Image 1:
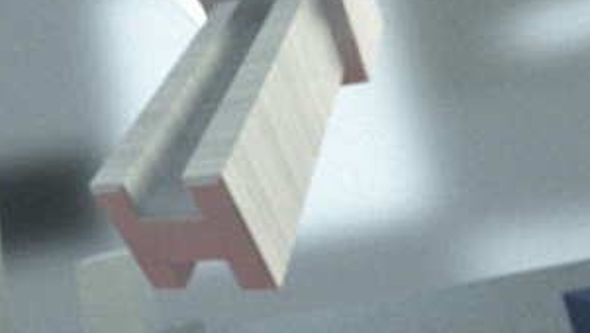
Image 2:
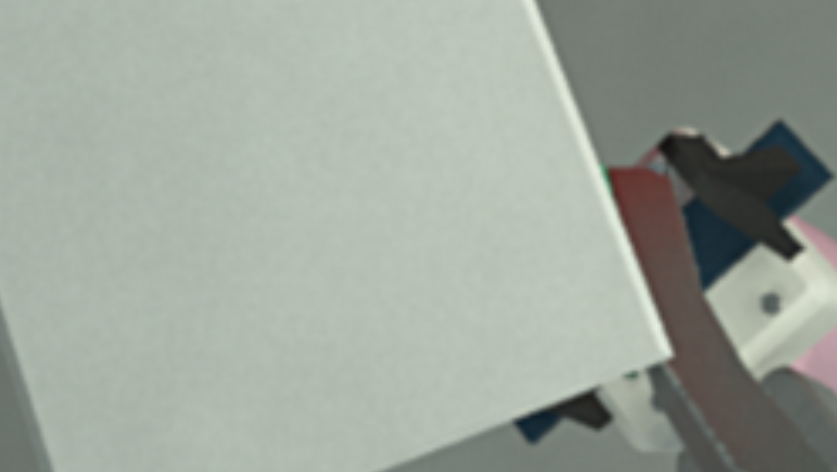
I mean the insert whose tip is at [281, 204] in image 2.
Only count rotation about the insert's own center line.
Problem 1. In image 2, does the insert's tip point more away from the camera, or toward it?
away
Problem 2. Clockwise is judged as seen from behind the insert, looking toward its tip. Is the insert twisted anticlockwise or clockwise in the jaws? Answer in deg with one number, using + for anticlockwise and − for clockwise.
+22
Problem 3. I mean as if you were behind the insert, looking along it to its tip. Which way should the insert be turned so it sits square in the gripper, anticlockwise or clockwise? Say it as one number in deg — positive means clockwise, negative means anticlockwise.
+22
